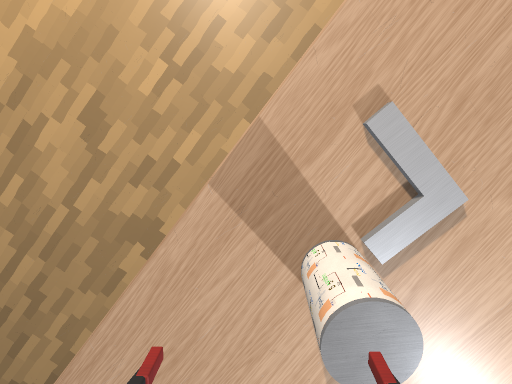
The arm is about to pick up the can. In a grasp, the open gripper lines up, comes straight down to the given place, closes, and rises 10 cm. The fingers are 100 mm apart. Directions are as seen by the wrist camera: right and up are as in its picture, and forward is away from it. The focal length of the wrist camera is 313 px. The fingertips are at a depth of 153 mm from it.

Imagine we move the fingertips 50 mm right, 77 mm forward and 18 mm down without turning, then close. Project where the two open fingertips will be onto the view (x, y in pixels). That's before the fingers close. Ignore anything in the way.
(261, 323) and (397, 326)

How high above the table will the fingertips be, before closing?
96 mm

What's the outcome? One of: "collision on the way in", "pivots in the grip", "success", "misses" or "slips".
collision on the way in
